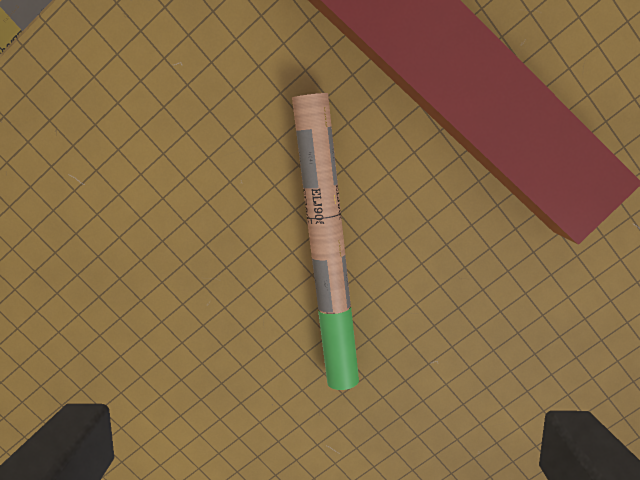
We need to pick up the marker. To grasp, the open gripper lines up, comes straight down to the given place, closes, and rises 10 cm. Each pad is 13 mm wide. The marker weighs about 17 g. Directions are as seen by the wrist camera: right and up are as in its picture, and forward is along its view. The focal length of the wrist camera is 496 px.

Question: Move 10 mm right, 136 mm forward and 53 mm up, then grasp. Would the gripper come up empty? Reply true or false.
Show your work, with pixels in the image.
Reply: Open fingertips: [252, 210] and [432, 211]
Their height above the table: 4 mm
Way in: clear.
The fingers overlap it by 12 mm from their tips.
Width at the pads: 15 mm
Once gripped, the pads press on it head-on.
Weight: about 17 g
Center of mass: [327, 249], 18 mm horizontally from the middle of where it's gripped
The pads can hold that.
Answer: false

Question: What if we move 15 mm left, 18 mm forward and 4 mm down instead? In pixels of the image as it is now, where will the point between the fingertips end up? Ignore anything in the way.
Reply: [260, 422]

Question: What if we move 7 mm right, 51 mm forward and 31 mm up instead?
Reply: [348, 267]
